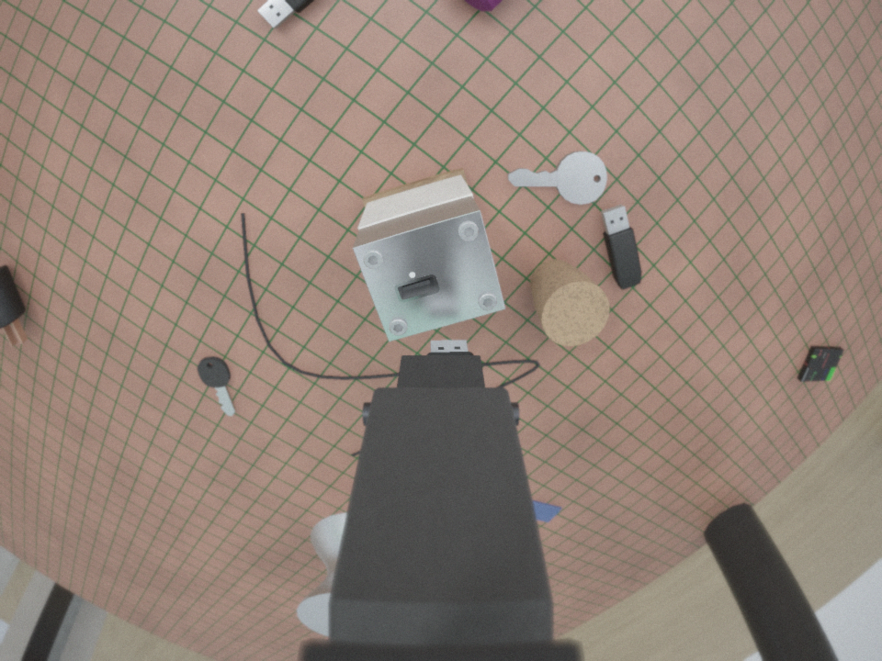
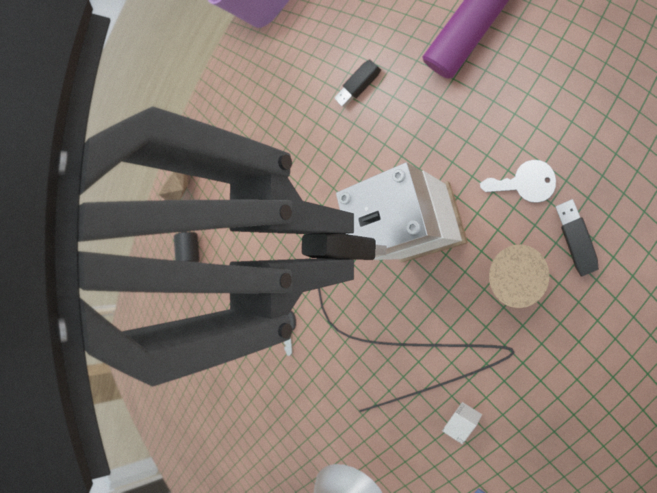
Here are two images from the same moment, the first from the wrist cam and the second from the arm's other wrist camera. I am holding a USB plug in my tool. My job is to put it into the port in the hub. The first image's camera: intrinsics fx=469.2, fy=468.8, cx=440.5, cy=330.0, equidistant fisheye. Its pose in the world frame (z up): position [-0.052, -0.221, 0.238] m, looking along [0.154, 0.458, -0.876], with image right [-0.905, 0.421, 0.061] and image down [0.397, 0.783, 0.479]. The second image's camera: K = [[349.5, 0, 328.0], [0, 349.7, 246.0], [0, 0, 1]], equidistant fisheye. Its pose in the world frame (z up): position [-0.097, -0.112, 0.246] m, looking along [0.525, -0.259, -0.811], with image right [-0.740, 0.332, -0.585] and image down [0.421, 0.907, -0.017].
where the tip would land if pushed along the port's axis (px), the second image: [386, 250]
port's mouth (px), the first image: [417, 288]
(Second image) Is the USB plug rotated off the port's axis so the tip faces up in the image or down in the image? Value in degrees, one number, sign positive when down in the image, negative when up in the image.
2
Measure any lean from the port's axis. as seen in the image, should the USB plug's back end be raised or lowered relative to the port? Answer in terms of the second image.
it should be lowered.
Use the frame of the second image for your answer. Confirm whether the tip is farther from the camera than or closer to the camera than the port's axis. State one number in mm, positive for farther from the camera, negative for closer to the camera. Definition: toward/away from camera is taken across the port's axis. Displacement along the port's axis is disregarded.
-12
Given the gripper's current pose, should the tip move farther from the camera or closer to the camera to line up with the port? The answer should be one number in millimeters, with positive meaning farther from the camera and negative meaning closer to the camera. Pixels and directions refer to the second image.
12
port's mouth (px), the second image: [369, 218]
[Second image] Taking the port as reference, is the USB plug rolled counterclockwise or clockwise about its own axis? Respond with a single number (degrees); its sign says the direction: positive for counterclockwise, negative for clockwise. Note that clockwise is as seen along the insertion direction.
-16
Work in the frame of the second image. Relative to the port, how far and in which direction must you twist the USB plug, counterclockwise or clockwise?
Twist it 16° counterclockwise.
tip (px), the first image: [448, 345]
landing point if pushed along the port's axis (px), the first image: [445, 328]
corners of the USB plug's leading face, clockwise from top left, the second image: [364, 245], [386, 245], [386, 255], [364, 254]
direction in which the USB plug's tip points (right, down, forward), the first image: [-0.03, -0.45, 0.89]
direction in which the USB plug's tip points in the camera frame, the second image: [0.61, 0.05, 0.79]
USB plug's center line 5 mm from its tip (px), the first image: [449, 353]
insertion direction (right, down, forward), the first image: [-0.06, -0.48, 0.88]
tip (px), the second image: [375, 250]
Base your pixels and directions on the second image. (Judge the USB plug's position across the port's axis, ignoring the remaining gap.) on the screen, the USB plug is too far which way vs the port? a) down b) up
a
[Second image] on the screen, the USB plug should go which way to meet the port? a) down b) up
b
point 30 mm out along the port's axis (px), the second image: [335, 213]
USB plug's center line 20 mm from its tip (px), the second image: [351, 248]
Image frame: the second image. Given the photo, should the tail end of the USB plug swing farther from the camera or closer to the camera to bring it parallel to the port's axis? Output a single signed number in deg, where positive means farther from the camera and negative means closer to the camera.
-2
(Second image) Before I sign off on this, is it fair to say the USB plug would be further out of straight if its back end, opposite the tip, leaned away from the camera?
Yes
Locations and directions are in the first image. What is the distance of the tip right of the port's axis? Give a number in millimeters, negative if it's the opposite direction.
9
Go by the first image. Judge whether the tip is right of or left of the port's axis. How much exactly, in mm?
9 mm right
